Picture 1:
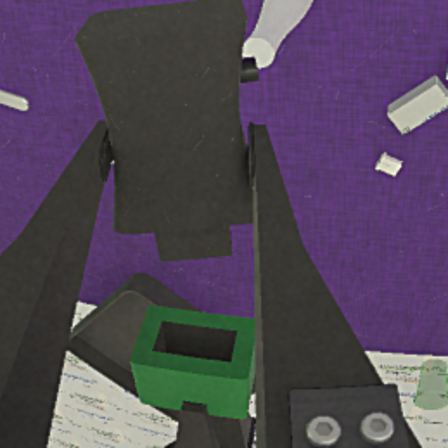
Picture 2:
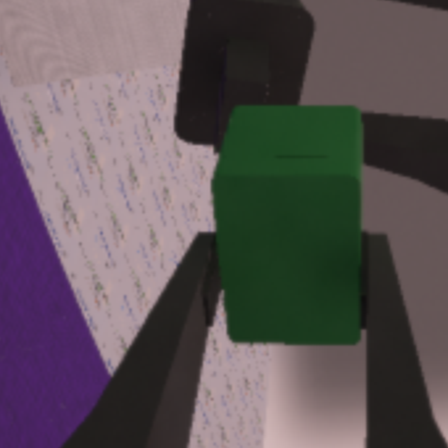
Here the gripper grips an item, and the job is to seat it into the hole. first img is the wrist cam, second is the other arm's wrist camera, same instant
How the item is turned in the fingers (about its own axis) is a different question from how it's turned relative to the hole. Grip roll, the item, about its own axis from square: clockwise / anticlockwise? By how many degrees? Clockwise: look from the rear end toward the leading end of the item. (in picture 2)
anticlockwise, 3 degrees
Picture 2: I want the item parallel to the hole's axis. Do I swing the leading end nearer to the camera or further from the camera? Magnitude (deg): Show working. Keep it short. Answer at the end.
Leading end at (240, 119)
50 mm back along its center line: (242, 23)
If it were straight, that would be at (263, 40)
The difference has a component of 12.8 px nearer to the camera
At about 3.22 px/mm, that's 12.8 / 3.22 = 4.0 mm
Its rear end leans asin(4.0 / 50) = 5° that way, so its leading end points further from the camera
Answer: nearer, 5 degrees
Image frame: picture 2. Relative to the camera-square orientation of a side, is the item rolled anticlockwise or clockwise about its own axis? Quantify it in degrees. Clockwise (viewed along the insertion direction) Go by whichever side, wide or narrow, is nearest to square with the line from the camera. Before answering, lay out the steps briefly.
Across its leading end, its midline runs from (220, 117) to (261, 122)
Square to the camera, that would run from (220, 119) to (261, 120)
So it's rolled about 7° anticlockwise
Answer: anticlockwise, 7 degrees
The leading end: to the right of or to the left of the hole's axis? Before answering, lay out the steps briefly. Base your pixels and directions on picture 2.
Leading end at (240, 119), hole at (299, 188)
Gap along the axis ≈ 28.6 mm
Pushed straight in, it lands at (223, 181)
Its miss has a component of 75.7 px to the left
Scale that way ≈ 4.76 px/mm
Offset = 75.7 / 4.76 = 15.9 mm
Answer: left
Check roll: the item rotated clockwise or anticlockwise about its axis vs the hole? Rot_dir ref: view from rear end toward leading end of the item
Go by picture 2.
anticlockwise
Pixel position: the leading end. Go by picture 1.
(196, 249)
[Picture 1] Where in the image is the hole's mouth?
(195, 341)
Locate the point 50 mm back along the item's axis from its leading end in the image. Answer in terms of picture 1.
(174, 109)
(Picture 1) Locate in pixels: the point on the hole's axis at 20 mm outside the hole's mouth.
(192, 304)
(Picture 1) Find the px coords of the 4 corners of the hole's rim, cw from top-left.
(162, 320), (237, 330), (231, 362), (152, 351)
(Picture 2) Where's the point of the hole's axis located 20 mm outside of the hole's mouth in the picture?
(305, 142)
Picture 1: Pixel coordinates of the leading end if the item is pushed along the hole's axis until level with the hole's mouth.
(199, 305)
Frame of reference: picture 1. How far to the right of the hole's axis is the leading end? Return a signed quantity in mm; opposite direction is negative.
+2.5
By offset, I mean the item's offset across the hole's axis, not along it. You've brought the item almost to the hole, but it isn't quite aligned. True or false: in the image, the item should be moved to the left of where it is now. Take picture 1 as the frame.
True
